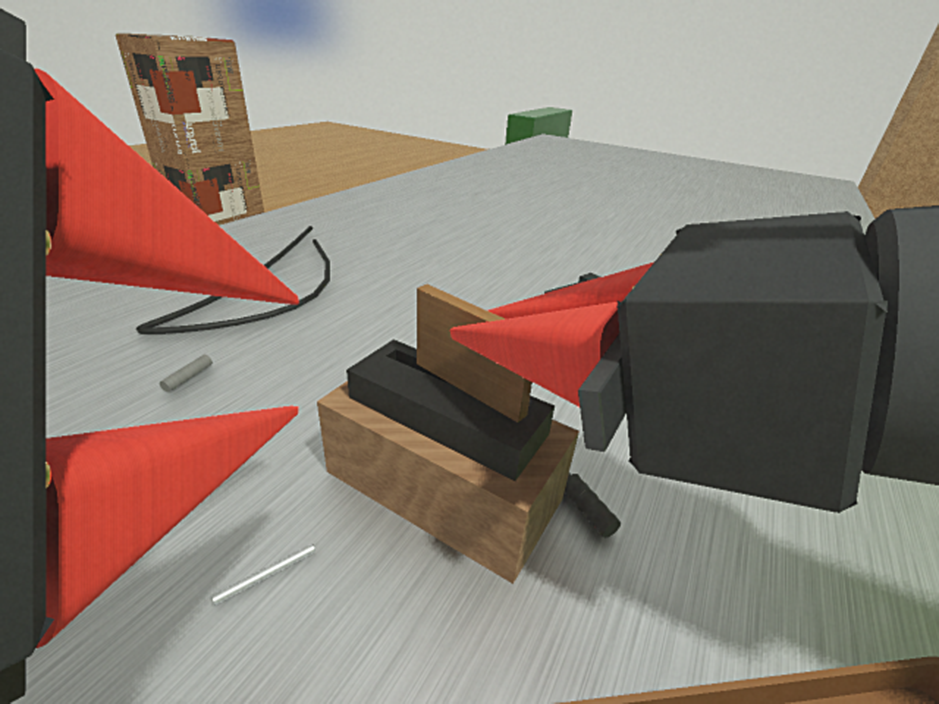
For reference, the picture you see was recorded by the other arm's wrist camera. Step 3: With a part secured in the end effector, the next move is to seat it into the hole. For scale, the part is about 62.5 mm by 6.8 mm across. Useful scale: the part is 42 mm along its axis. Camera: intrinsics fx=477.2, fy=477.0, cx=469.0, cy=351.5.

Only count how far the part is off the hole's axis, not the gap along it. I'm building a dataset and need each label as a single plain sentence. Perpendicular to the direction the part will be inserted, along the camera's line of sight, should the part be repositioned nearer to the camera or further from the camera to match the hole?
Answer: It should be repositioned further from the camera.
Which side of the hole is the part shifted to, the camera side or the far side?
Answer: The camera side, 13.3 mm.
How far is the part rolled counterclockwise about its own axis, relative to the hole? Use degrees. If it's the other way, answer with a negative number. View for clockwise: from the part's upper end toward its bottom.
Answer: -9
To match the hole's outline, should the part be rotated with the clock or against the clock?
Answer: against
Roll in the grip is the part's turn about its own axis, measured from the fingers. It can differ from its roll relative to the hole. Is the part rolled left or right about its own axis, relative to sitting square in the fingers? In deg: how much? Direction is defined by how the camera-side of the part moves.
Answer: Left, 9°
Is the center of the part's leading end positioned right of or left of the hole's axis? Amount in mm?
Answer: Right, 13.4 mm
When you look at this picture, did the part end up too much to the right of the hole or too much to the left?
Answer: right
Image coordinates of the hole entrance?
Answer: (441, 374)
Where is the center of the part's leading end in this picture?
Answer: (468, 388)
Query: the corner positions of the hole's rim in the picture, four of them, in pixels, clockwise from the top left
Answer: (385, 356), (395, 349), (501, 393), (493, 402)
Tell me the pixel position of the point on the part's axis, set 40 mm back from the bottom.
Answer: (473, 313)
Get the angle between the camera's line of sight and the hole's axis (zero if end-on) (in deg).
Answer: 54°
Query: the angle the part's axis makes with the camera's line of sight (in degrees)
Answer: 53°
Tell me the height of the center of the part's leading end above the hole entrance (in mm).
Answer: 2.4 mm
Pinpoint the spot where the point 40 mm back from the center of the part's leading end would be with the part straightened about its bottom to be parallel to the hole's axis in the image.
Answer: (473, 313)
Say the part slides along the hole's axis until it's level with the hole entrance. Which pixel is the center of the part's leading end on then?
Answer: (467, 392)
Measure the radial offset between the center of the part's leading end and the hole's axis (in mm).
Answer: 18.9 mm
